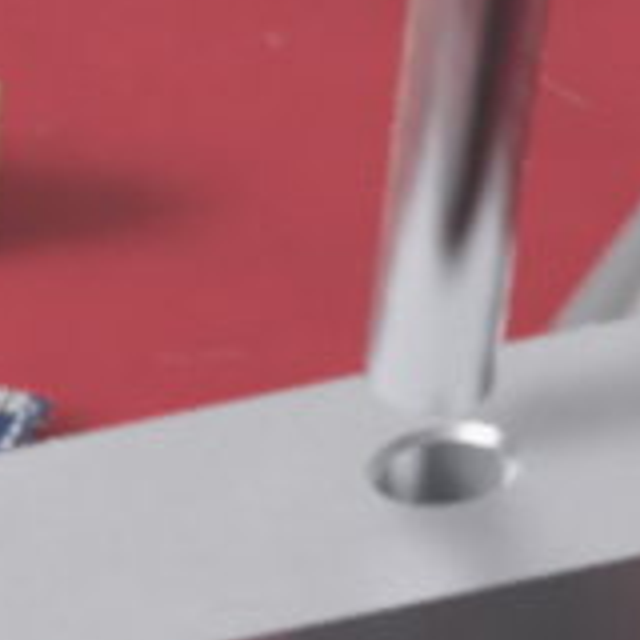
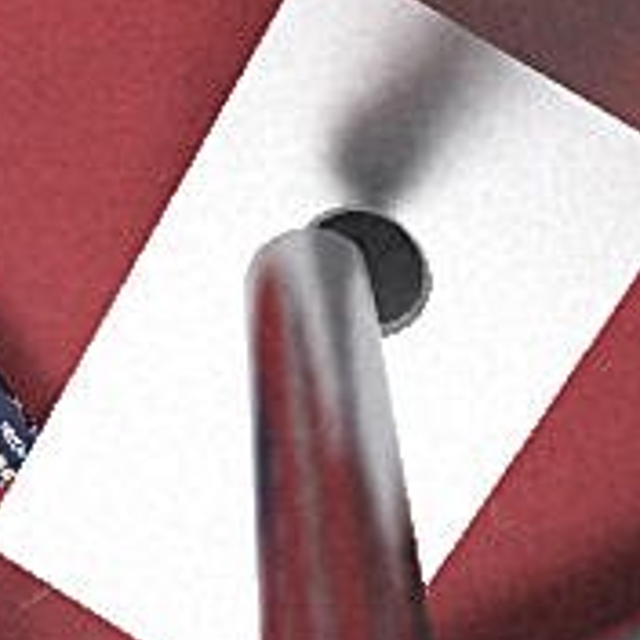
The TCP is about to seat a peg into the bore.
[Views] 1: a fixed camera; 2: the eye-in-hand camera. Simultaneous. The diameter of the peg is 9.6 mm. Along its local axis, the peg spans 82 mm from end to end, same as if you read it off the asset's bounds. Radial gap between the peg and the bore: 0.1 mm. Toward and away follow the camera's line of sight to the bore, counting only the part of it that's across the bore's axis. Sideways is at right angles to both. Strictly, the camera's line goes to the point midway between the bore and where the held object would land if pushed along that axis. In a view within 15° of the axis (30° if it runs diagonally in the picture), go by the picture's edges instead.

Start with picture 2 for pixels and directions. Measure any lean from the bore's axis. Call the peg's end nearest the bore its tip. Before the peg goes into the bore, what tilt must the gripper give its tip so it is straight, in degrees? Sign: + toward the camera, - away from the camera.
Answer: +9°
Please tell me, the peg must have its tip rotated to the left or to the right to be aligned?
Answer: To the right.
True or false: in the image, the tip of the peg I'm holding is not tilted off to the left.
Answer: False
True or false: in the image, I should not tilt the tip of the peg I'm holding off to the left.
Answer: True
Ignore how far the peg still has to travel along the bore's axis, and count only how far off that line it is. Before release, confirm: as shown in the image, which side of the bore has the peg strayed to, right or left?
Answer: Left
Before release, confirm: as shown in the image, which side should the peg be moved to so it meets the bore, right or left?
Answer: Right
